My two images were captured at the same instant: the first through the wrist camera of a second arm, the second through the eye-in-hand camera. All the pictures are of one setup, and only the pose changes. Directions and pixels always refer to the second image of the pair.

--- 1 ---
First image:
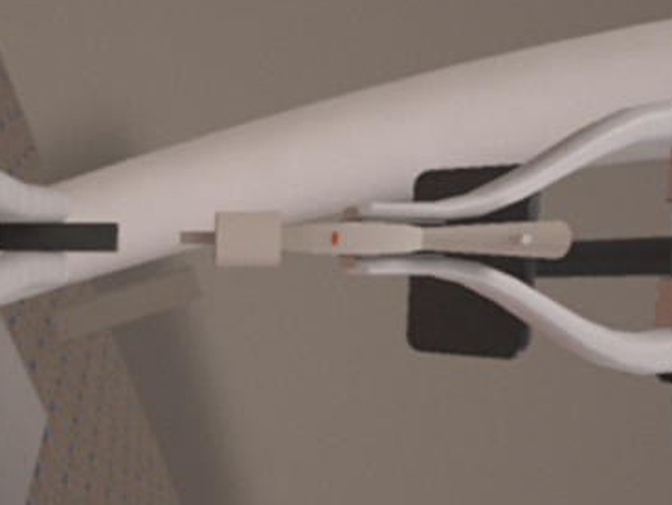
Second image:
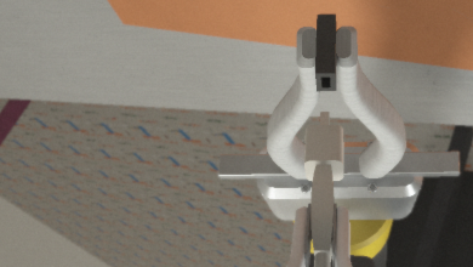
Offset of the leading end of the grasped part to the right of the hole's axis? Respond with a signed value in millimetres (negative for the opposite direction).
0.0
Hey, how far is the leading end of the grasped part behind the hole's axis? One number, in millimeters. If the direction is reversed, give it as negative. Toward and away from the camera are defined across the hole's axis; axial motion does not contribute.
0.0
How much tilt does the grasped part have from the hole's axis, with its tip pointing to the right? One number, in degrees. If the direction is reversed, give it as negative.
0
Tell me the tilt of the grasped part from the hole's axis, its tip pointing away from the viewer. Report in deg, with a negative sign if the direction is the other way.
0
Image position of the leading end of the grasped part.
(325, 116)
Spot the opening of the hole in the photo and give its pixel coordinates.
(325, 82)

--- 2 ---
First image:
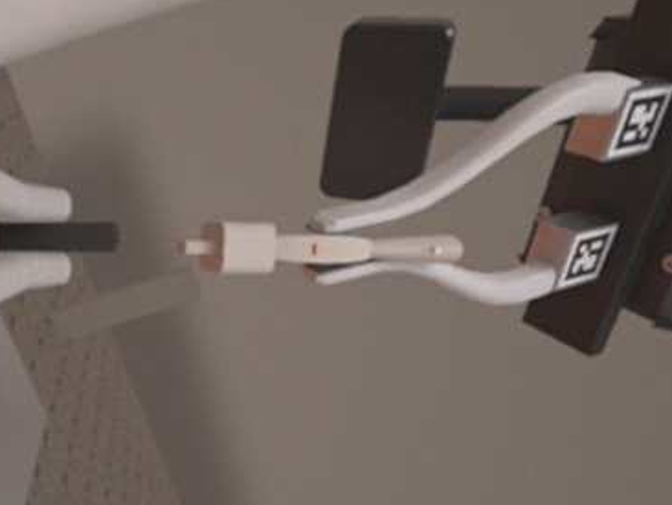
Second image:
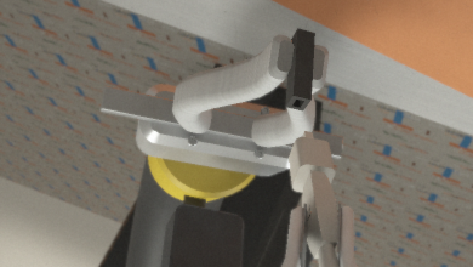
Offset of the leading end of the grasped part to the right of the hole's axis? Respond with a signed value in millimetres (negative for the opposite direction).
+3.0
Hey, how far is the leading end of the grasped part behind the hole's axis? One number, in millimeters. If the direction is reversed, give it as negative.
-3.4
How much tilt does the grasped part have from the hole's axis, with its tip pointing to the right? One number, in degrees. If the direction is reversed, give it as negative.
-8
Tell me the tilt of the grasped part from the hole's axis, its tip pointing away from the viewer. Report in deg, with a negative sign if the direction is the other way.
+25
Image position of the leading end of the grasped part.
(306, 137)
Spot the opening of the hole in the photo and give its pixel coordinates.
(298, 103)

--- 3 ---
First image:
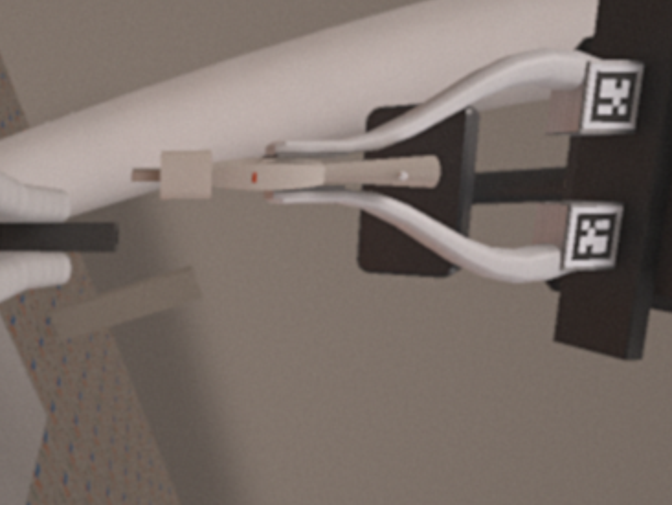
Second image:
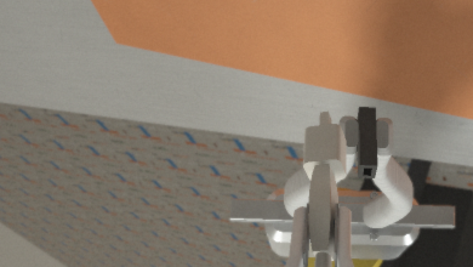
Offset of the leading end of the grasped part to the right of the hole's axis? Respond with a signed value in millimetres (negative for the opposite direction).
-12.6
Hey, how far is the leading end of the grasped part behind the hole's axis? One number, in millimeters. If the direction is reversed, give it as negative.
-30.4
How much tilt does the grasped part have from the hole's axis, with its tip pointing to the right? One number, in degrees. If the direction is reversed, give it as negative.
0
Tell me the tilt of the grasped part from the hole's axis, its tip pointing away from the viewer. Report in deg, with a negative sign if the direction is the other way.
0
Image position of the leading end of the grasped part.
(326, 116)
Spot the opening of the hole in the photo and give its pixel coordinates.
(367, 171)

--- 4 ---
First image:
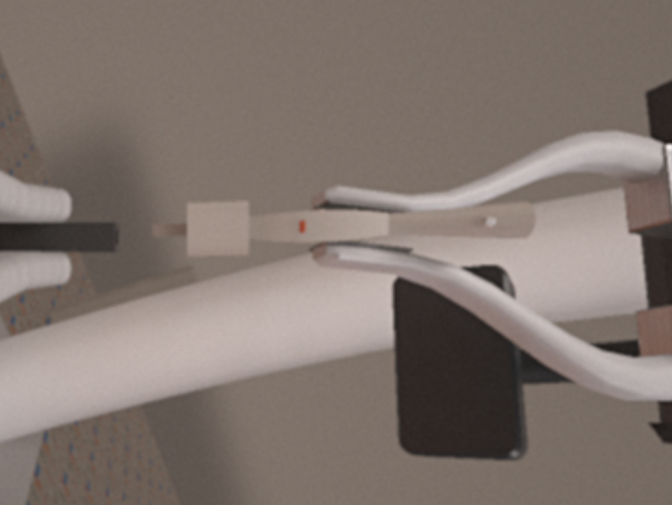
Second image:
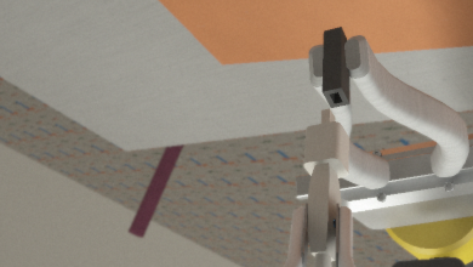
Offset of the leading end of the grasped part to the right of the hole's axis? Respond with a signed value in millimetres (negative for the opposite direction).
-2.1
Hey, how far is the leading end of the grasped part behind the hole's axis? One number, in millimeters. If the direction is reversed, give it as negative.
-1.8
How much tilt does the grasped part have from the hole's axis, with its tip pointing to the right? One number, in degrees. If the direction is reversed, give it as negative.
+1
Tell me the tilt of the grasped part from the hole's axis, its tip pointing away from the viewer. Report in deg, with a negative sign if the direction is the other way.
-2
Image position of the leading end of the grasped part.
(328, 113)
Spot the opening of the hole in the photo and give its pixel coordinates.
(336, 98)

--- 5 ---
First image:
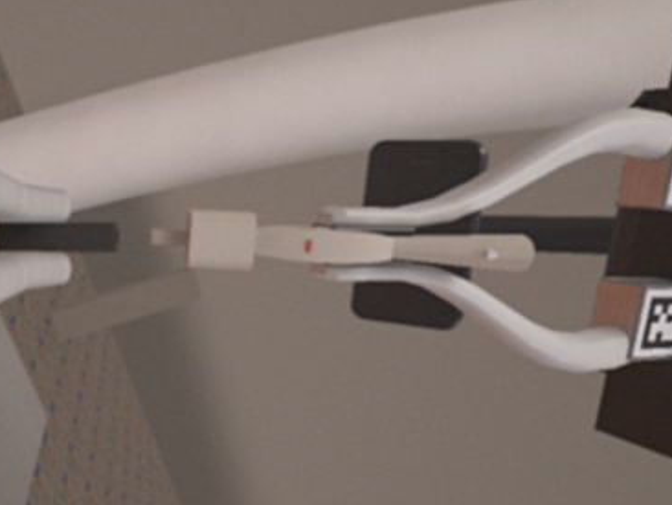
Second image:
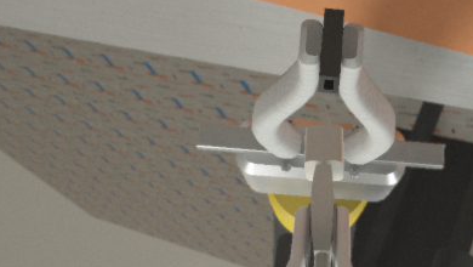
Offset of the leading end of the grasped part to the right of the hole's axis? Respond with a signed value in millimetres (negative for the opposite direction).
-0.4
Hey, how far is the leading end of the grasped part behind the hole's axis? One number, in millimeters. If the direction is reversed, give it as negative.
+5.1
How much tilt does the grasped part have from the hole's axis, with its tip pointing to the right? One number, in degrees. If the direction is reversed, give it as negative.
-3
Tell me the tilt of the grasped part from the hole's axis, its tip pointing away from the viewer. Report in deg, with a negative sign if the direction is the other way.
+5
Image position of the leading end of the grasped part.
(325, 116)
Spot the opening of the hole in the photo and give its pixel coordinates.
(328, 84)

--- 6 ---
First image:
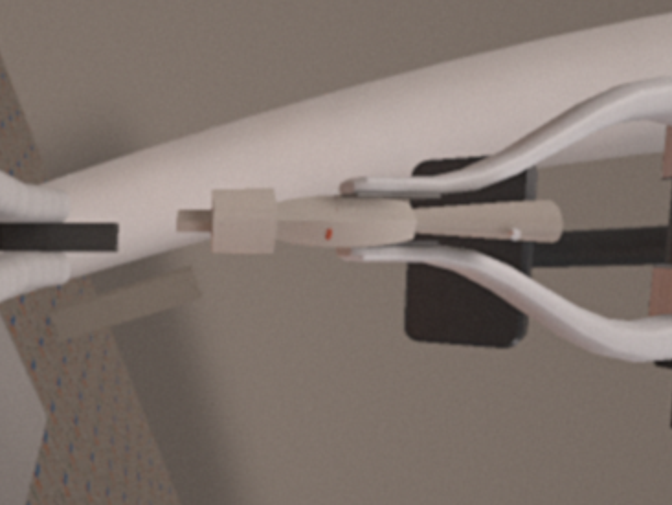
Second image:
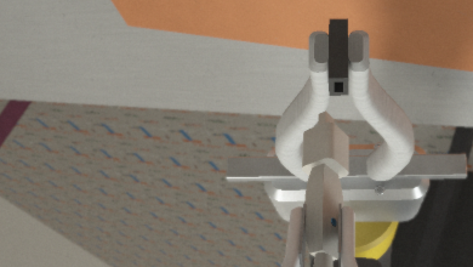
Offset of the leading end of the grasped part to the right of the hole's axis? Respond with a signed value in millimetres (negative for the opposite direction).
-3.4
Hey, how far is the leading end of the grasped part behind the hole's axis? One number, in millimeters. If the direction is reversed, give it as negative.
-1.1
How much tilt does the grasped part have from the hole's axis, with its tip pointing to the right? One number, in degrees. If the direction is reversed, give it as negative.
0
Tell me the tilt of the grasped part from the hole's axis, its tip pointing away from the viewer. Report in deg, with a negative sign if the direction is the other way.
0
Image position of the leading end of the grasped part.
(326, 116)
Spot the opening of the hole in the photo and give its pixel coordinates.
(338, 87)
